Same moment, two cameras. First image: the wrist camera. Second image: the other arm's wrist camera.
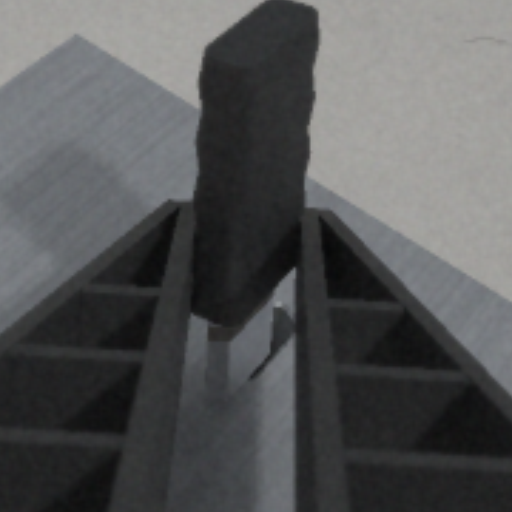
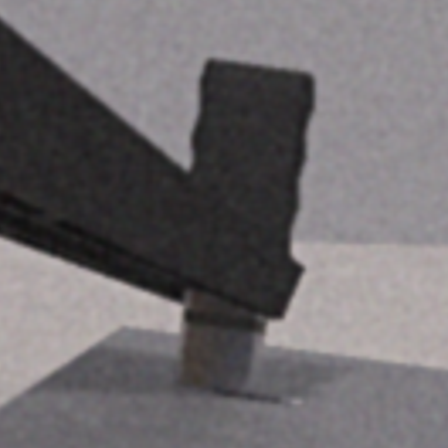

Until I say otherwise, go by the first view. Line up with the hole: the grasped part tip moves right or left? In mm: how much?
Right, 0.8 mm
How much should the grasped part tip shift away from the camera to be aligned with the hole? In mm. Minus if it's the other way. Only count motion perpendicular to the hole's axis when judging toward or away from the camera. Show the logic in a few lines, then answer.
The first view: tip at (240, 373), hole at (261, 342)
The second view: tip at (213, 388), hole at (257, 397)
Let g be the gap along the axis, d the offset away from the first view's camera, and s the offset to the right in the first view
s ≈ -0.8 mm
In the first view it looks -3.2 mm out along the axis: 0.7 g + 0.71 d = -3.2
In the second view it looks -4.9 mm across the axis (right is positive): 0.99 d + 0.17 s = -4.9
Solving: g = 0.3 mm, d = -4.8 mm
Answer: 4.8
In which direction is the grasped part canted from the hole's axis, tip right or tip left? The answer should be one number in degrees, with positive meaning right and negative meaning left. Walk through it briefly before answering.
Tip at (240, 373)
30 mm back along its center line: (259, 74)
If it were straight, that would be at (339, 116)
The difference has a component of 90.9 px left
At about 12.96 px/mm, that's 90.9 / 12.96 = 7.0 mm
Its back end leans asin(7.0 / 30) = 13° that way, so its tip points right
Answer: 13
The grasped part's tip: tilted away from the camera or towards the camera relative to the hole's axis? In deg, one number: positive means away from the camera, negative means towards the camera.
-5
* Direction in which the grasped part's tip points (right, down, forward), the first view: [-0.06, 0.87, 0.48]
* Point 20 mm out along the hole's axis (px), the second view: (278, 209)
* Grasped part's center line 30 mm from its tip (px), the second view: (255, 108)
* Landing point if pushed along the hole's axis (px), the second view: (212, 392)
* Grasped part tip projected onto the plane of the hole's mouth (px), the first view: (238, 376)
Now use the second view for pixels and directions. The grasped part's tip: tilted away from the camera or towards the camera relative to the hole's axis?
Towards
